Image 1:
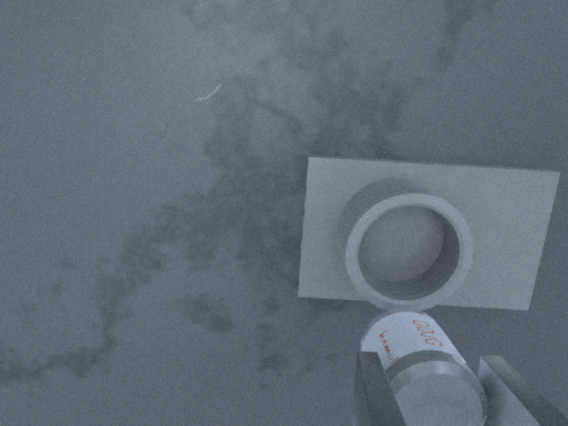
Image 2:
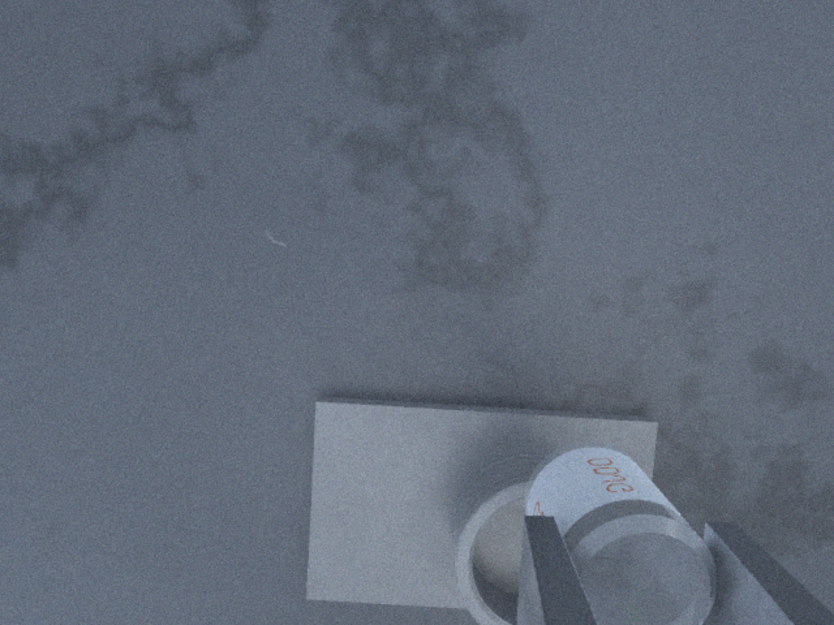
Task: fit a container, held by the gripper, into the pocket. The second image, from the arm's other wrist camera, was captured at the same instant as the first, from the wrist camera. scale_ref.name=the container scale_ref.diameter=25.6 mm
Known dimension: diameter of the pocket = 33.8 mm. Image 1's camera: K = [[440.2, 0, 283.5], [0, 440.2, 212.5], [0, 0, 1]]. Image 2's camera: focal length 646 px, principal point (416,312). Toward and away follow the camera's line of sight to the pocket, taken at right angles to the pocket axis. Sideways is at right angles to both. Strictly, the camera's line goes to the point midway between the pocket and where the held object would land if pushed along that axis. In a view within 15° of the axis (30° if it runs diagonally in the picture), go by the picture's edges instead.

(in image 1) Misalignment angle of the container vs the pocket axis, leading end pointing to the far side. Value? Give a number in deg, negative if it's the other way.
5

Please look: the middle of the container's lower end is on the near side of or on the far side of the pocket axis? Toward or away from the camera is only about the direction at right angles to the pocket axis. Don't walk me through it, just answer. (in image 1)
far side

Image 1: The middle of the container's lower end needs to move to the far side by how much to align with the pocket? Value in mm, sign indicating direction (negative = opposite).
-17.6

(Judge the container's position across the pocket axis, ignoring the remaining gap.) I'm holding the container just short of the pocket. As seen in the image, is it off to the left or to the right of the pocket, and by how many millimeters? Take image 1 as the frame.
To the left, 16.2 mm

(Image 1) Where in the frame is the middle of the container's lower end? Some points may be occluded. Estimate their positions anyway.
(400,343)

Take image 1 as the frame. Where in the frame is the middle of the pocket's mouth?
(409,255)

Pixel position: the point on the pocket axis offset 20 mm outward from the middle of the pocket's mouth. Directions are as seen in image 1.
(428,281)

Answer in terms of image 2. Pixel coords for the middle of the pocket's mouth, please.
(543,566)

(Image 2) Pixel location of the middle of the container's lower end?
(582,494)

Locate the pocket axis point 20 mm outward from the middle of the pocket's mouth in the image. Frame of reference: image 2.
(562,613)

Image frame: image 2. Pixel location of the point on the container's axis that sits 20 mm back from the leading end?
(612,544)

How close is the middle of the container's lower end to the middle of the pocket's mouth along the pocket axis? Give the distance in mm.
15.0 mm

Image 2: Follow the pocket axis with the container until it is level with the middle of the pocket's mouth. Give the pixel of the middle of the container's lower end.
(566,470)

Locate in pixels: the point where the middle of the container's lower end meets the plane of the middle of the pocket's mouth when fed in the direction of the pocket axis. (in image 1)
(389,319)

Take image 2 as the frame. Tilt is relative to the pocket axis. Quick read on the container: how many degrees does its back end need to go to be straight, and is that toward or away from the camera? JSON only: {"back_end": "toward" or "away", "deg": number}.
{"back_end": "toward", "deg": 5}

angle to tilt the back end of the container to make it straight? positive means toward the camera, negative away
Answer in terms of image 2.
+5°
